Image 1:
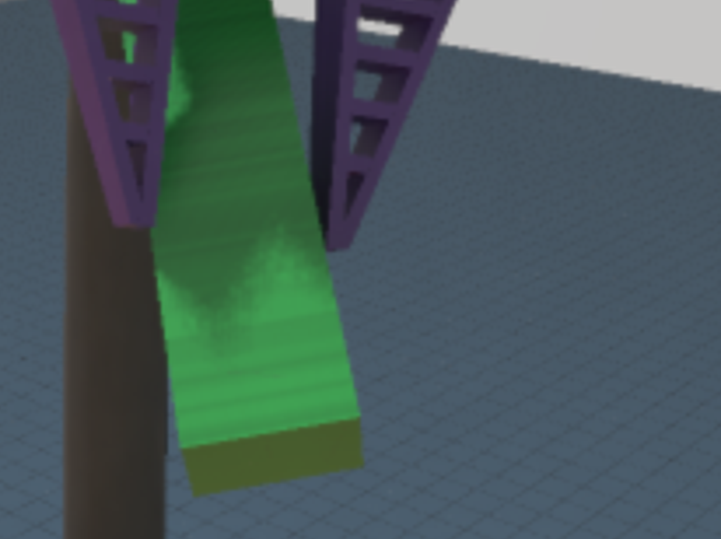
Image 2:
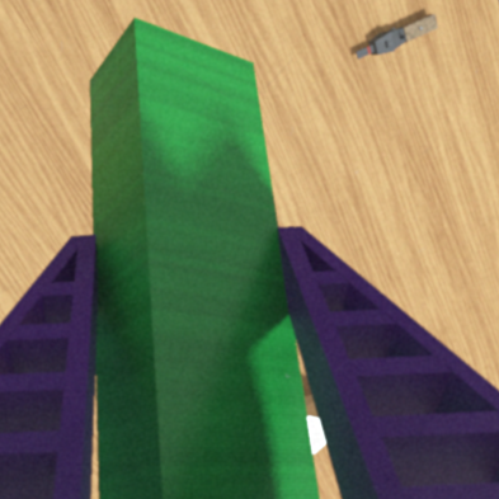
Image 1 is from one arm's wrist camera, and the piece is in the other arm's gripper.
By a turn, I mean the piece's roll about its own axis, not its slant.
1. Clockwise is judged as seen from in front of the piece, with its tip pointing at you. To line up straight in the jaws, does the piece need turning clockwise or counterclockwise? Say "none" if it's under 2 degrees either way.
Clockwise
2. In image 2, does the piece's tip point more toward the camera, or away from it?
Away
